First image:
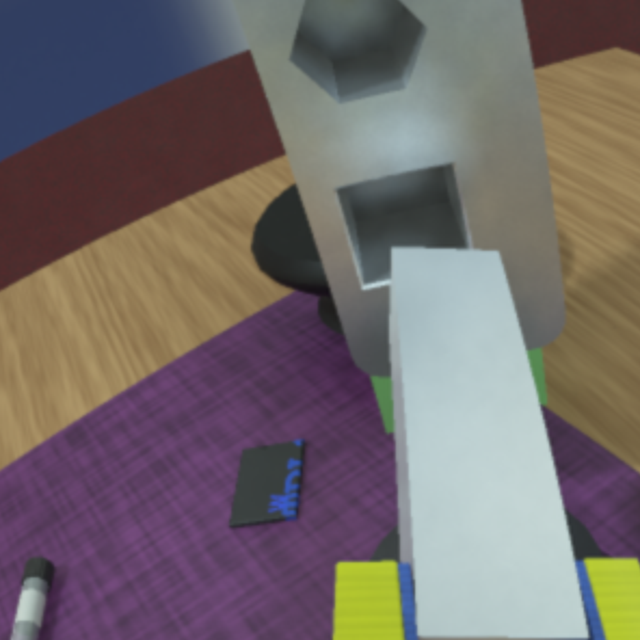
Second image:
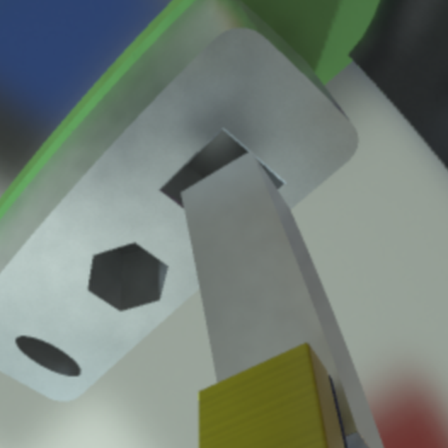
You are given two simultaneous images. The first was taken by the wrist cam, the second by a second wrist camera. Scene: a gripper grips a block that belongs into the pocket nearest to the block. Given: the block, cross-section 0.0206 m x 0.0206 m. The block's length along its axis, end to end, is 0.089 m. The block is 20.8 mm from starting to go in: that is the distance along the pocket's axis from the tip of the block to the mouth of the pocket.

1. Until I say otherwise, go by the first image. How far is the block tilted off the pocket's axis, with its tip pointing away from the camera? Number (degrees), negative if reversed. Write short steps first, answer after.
Tip at (442, 292)
50 mm back along its center line: (467, 464)
If it were straight, that would be at (484, 458)
The difference has a component of 2.6 px away from the camera
At about 4.68 px/mm, that's 2.6 / 4.68 = 0.6 mm
Its back end leans asin(0.6 / 50) = 1° that way, so its tip points towards the camera
Final answer: -1
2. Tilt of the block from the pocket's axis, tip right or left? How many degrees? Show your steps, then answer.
Tip at (442, 292)
50 mm back along its center line: (467, 464)
If it were straight, that would be at (484, 458)
The difference has a component of 18.2 px left
At about 6.4 px/mm, that's 18.2 / 6.4 = 2.8 mm
Its back end leans asin(2.8 / 50) = 3° that way, so its tip points right
Final answer: Right, 3°
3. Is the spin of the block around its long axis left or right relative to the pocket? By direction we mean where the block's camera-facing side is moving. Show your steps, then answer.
Across its tip, its midline runs from (390, 291) to (493, 294)
Matched to the pocket, that would run from (391, 301) to (492, 284)
So it's rolled about 14° right
Final answer: Right
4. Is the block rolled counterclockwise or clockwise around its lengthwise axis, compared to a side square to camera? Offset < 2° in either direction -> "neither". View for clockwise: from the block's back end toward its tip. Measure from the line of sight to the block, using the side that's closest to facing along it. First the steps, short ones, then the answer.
Across its tip, its midline runs from (390, 291) to (493, 294)
Square to the camera, that would run from (391, 300) to (493, 286)
So it's rolled about 11° clockwise
Final answer: Clockwise
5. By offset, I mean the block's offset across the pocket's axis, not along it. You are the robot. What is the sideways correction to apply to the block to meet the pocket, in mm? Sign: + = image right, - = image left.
-3.5 mm
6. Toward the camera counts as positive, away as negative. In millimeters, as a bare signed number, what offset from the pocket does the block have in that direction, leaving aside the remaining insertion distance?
-5.6
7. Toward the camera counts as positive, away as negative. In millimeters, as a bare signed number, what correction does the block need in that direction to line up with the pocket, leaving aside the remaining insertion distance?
5.6
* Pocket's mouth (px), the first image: (407, 227)
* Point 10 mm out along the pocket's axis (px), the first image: (412, 248)
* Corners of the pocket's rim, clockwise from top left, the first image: (335, 190), (453, 164), (473, 264), (364, 286)
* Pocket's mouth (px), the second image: (223, 186)
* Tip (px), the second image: (236, 200)
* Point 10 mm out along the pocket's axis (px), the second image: (227, 202)
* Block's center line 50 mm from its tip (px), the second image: (276, 326)
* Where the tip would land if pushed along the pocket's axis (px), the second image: (228, 166)
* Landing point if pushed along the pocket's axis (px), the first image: (428, 245)
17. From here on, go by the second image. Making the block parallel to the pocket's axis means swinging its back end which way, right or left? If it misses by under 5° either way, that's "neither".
neither
